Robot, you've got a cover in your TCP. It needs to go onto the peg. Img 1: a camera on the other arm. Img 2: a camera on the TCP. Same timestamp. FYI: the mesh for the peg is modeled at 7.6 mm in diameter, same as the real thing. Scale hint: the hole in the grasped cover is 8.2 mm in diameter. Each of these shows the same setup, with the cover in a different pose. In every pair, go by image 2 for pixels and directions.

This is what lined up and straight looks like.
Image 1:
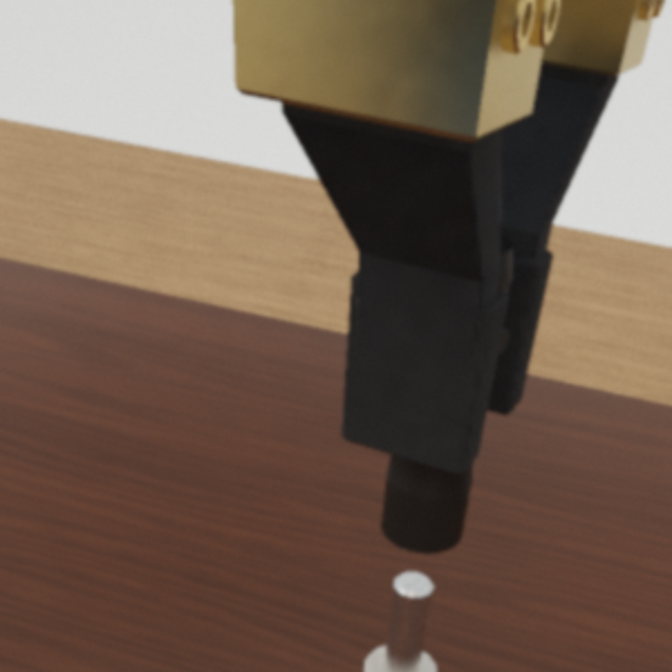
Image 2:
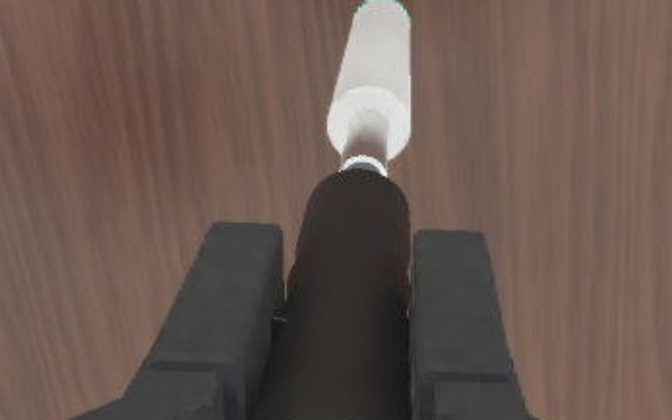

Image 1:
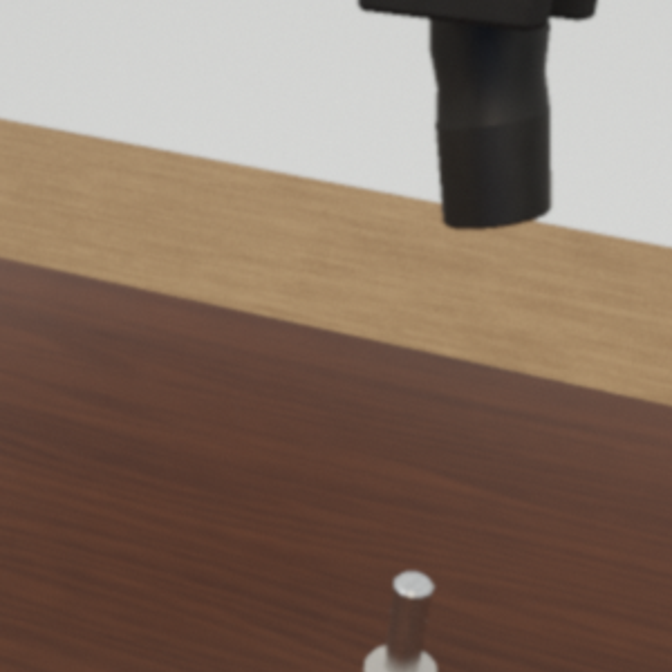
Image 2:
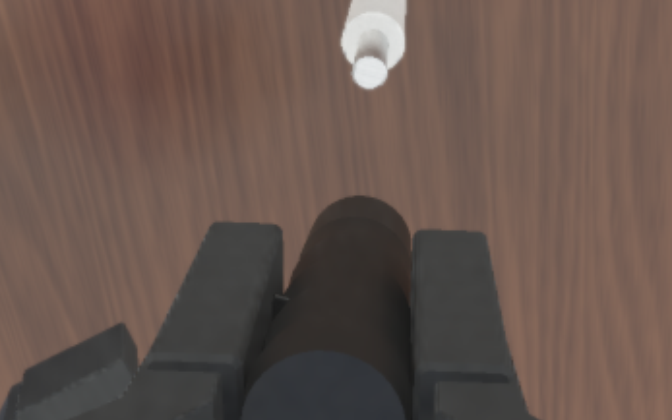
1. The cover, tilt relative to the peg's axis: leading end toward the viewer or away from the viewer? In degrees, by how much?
away, 14°
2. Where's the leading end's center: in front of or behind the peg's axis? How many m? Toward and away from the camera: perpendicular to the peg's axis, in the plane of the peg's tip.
behind, 0.0033 m

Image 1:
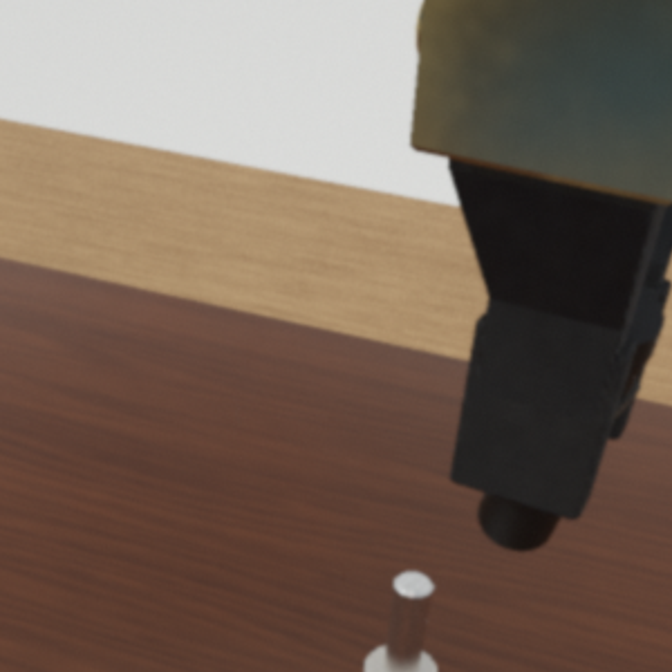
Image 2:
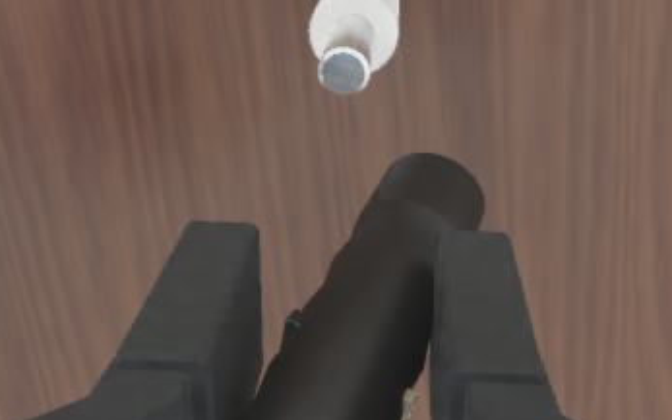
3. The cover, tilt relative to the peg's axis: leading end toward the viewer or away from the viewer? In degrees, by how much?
toward, 12°
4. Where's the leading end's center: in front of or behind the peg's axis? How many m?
behind, 0.0134 m

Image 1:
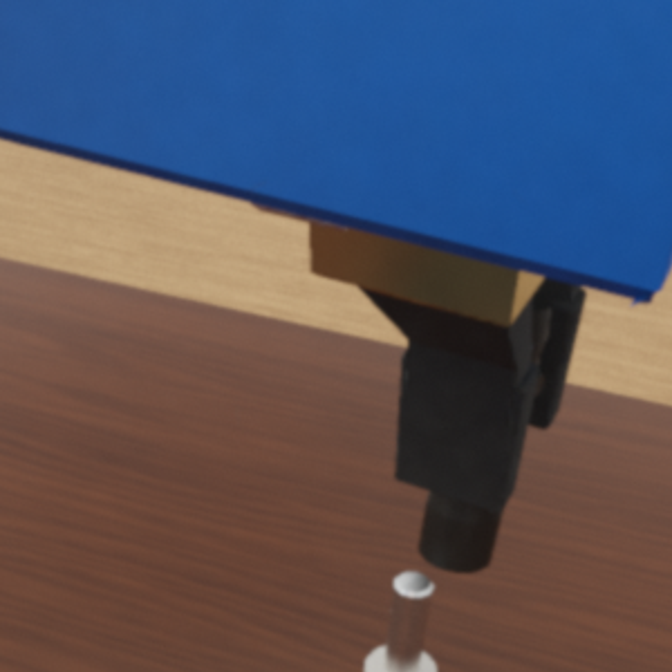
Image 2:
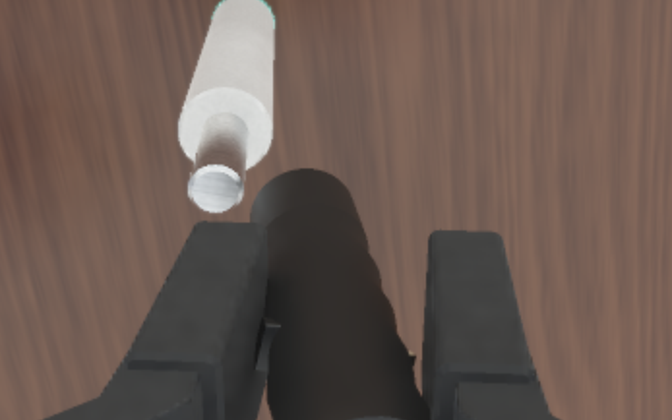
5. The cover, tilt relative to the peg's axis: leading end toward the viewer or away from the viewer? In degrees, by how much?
0°
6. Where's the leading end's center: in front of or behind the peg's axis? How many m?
behind, 0.0030 m

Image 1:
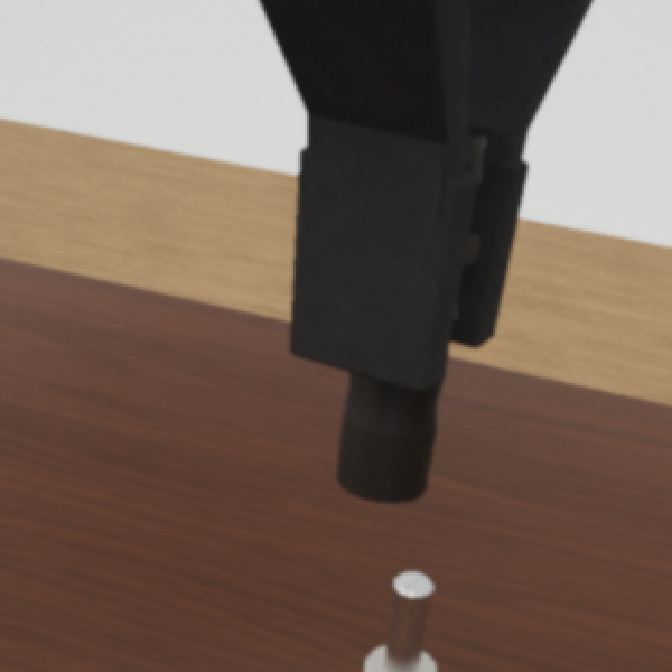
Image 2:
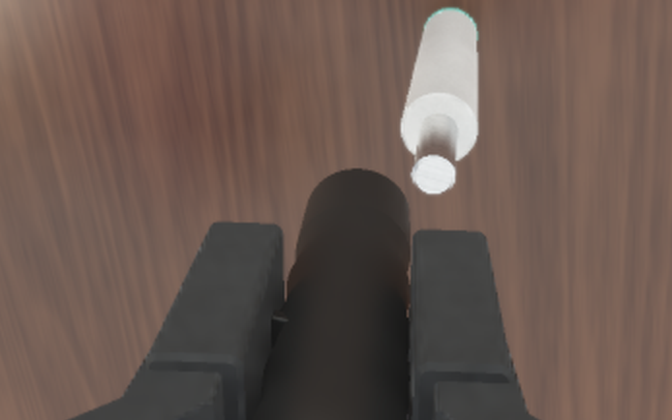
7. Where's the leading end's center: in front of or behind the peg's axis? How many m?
in front, 0.0034 m
